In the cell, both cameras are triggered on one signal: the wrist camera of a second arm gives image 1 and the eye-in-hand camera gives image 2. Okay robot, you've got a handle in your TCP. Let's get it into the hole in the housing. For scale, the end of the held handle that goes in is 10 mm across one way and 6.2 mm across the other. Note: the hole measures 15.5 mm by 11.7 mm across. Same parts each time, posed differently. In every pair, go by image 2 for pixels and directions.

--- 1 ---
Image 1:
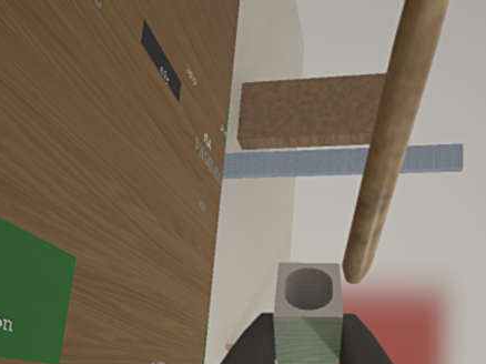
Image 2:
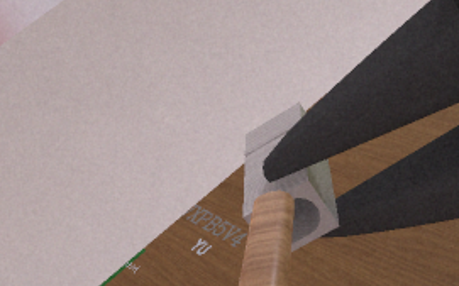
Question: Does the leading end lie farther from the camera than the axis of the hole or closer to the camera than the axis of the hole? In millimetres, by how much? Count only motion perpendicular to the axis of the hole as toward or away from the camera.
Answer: closer, 9.8 mm
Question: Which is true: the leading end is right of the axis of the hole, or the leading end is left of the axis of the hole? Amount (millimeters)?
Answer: left, 3.9 mm
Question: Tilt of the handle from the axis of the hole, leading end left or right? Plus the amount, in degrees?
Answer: right, 4°
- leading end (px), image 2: [274, 198]
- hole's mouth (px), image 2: [291, 221]

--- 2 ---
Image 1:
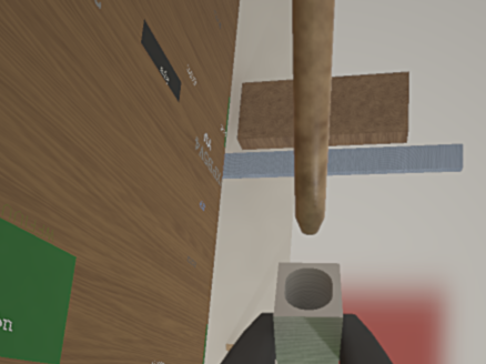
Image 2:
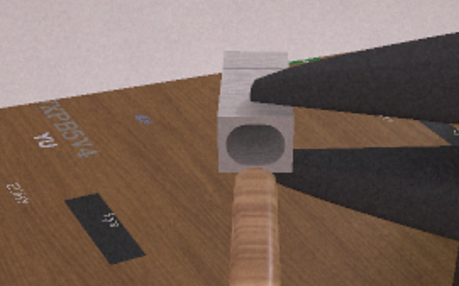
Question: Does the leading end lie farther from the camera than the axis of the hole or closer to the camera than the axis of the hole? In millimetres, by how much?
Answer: 0.0 mm
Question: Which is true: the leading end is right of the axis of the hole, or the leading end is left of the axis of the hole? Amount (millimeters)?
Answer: 0.0 mm
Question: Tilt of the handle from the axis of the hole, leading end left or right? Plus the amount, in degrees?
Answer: 0°
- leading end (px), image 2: [255, 174]
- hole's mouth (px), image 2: [255, 145]

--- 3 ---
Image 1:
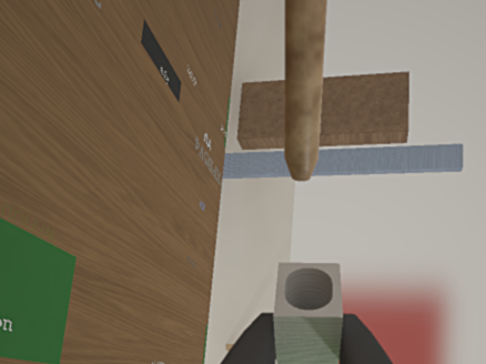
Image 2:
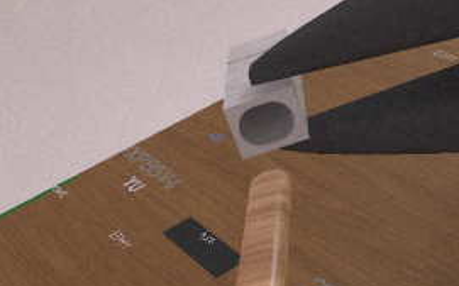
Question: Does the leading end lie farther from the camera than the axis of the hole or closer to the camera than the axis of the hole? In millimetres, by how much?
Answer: farther, 1.6 mm
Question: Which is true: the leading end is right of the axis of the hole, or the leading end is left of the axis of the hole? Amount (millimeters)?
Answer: right, 0.9 mm
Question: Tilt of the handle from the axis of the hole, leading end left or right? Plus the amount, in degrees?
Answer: right, 3°
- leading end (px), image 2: [271, 177]
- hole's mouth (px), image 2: [266, 124]
